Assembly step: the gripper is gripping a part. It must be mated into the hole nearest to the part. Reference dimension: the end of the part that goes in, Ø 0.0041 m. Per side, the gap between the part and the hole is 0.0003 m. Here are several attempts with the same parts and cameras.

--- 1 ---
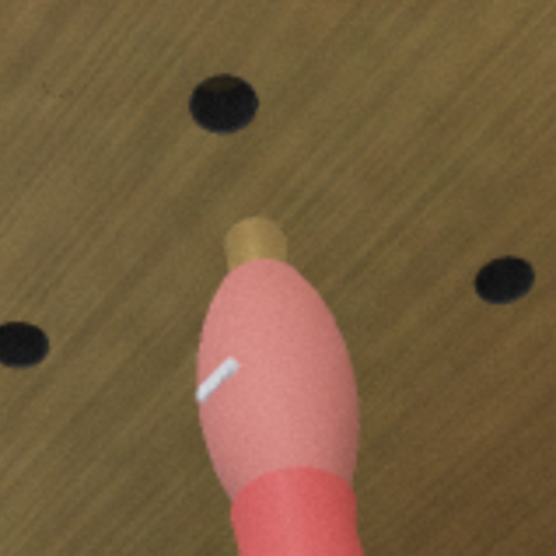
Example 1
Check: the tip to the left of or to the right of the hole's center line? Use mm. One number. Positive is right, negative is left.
0.8
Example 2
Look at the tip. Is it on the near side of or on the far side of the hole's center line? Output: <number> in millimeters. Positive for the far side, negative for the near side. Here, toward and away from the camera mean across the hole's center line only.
-0.9

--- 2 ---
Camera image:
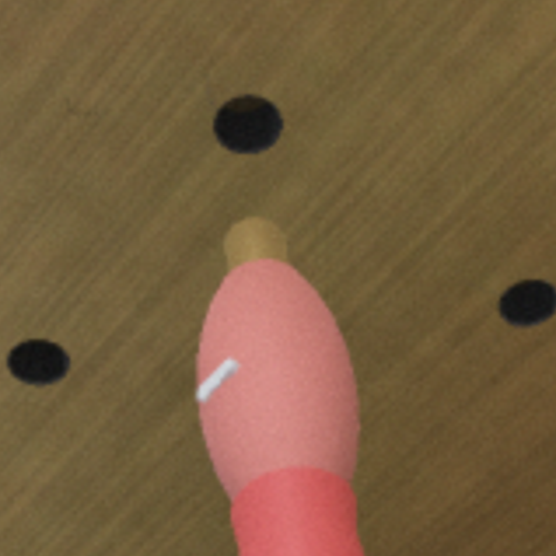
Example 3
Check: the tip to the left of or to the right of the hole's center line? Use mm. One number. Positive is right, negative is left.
-0.5
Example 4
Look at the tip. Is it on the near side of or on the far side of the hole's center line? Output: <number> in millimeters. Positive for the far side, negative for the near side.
-1.2
